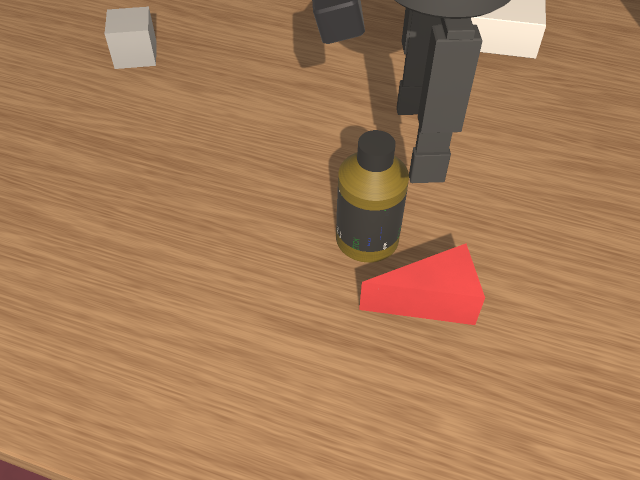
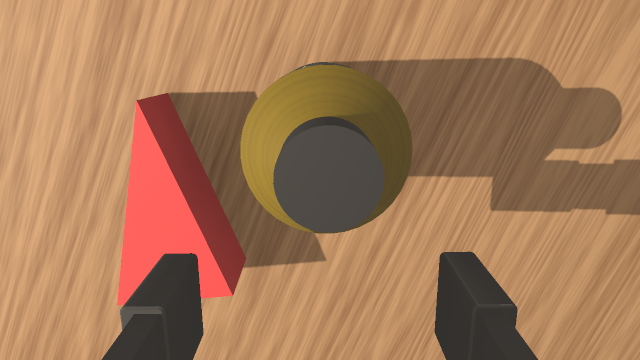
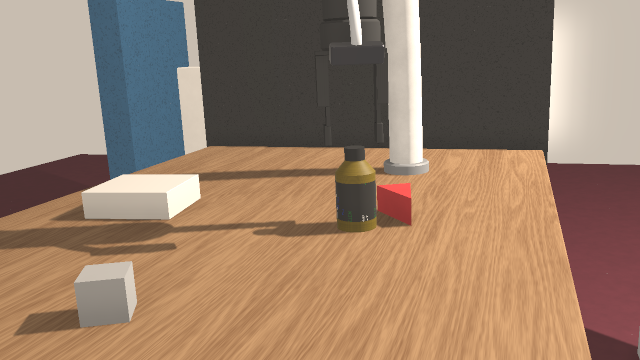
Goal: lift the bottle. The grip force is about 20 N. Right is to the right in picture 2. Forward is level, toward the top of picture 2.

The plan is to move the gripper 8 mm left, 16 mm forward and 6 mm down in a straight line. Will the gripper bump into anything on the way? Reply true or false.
false
